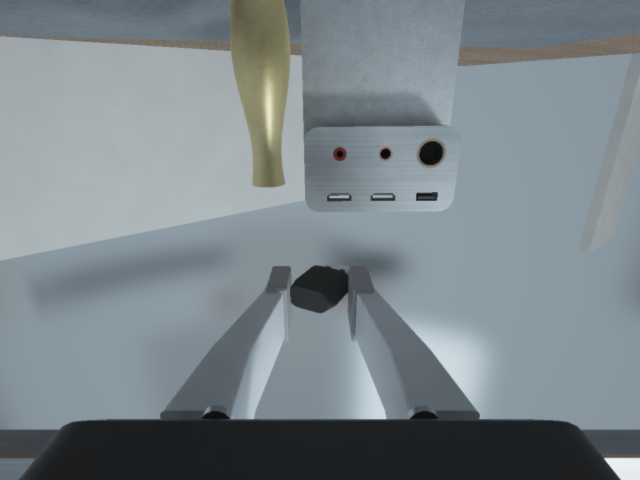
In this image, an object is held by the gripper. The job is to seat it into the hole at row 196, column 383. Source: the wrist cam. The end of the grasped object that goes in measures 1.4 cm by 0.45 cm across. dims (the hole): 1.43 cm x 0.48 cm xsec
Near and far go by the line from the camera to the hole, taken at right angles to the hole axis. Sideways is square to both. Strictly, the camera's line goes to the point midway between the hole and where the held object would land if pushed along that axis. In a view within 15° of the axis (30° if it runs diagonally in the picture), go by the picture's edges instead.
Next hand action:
Tilt the object's rear end 25 degrees right and 11 degrees farther from the camera, pivoting on its tip. Move the object 30.3 mm right. Then slide it straight in.
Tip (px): [339, 269]
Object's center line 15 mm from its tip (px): [323, 285]
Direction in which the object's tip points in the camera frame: [0.46, -0.31, 0.83]
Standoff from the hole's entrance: 73.1 mm
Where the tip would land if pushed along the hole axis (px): [333, 214]
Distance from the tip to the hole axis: 30.3 mm
